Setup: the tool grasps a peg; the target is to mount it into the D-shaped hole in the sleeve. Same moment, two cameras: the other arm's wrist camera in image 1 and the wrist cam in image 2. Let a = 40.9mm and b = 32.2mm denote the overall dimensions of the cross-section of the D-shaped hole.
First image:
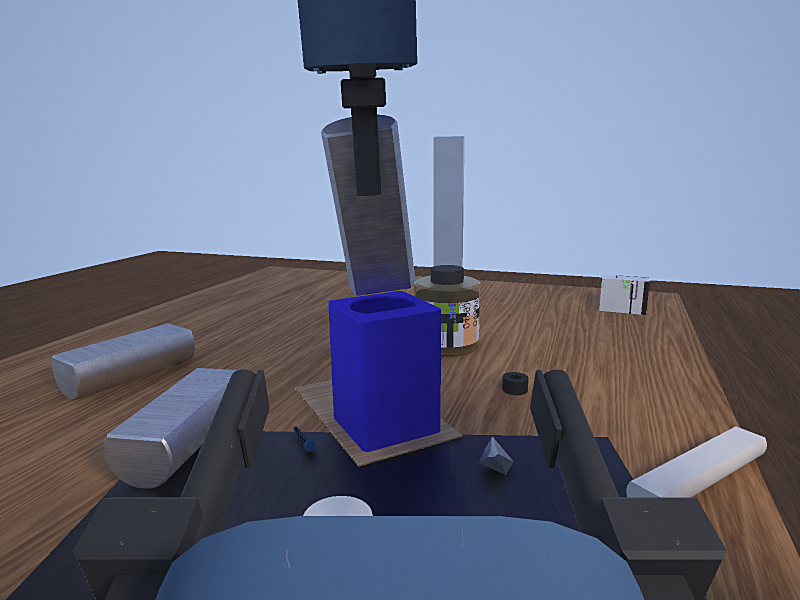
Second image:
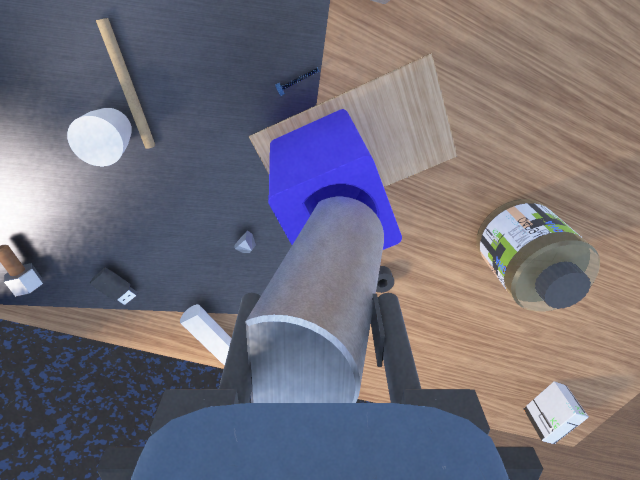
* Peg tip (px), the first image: [382, 283]
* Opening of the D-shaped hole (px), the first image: [383, 304]
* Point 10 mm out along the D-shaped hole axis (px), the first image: [382, 289]
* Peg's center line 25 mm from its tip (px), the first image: [377, 247]
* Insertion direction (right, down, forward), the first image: [0.01, 0.97, 0.26]
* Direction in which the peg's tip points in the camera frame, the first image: [0.11, 0.84, 0.54]
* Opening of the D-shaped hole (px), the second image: [338, 221]
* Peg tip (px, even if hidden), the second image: [342, 235]
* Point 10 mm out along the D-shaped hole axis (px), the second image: [340, 231]
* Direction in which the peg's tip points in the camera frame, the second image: [0.20, -0.41, 0.89]
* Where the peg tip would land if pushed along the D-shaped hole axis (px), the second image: [338, 221]
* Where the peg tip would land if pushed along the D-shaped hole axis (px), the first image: [383, 304]
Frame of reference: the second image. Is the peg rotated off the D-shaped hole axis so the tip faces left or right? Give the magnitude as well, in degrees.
15 degrees right
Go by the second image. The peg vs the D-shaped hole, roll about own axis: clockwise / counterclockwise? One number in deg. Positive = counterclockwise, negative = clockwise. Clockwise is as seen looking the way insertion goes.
-24
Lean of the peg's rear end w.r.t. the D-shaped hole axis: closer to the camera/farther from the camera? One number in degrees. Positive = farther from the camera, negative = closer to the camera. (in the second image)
-11
